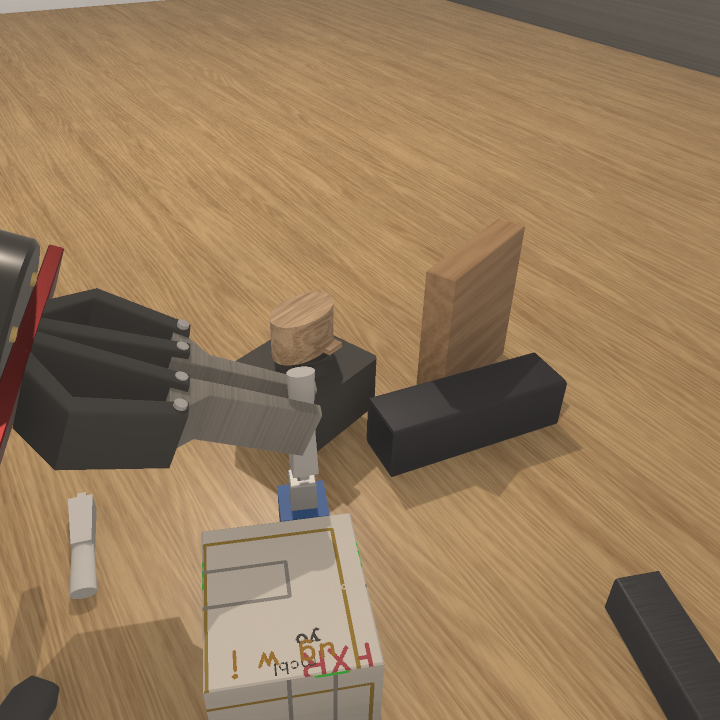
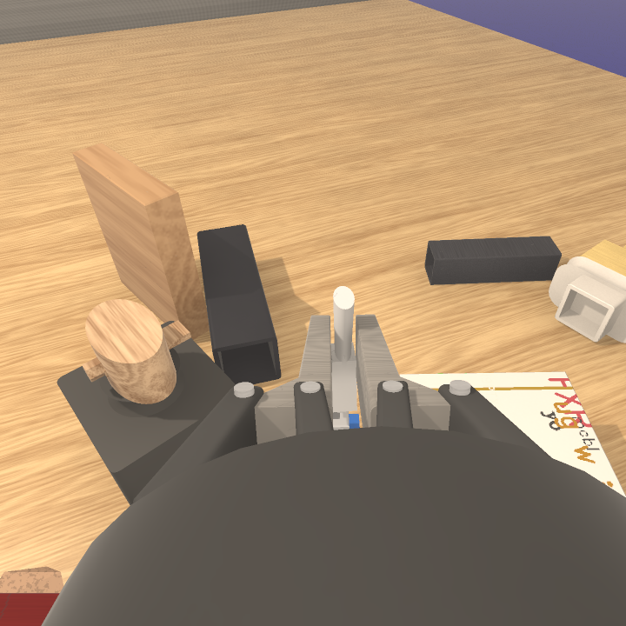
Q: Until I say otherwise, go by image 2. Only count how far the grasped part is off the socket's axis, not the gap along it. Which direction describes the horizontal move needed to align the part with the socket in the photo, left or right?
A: Left
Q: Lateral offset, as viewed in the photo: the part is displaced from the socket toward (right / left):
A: Right
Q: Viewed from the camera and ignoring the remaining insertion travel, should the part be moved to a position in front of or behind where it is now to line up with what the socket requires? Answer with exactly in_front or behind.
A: in_front
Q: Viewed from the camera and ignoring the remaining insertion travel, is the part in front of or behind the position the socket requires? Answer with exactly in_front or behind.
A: behind
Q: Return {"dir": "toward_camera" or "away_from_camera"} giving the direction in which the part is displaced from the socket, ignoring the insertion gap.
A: {"dir": "away_from_camera"}
